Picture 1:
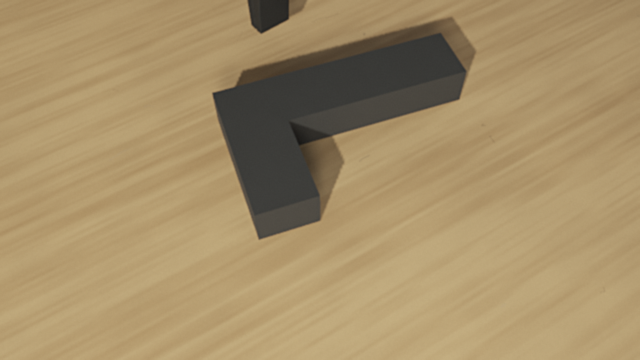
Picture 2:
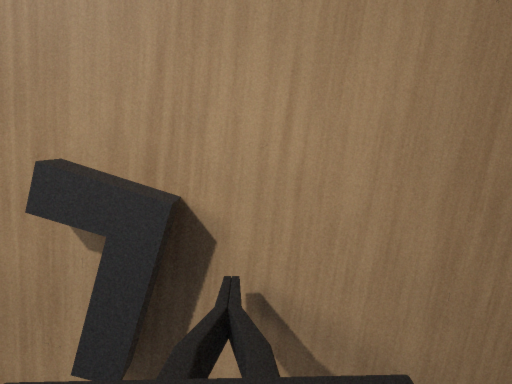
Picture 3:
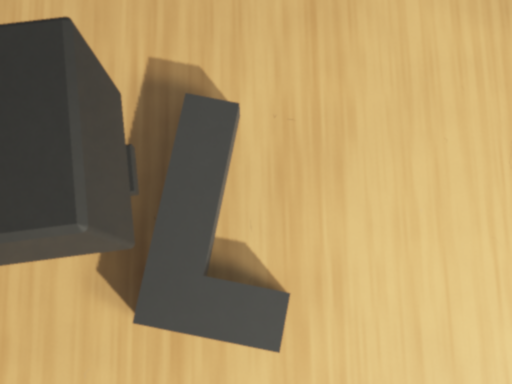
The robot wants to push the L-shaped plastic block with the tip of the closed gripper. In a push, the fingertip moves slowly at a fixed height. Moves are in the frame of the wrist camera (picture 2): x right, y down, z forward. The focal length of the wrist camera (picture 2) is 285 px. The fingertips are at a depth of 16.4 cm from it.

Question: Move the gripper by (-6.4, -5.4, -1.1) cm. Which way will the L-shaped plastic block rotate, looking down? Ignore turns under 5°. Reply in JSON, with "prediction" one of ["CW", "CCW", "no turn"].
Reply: {"prediction": "CCW"}
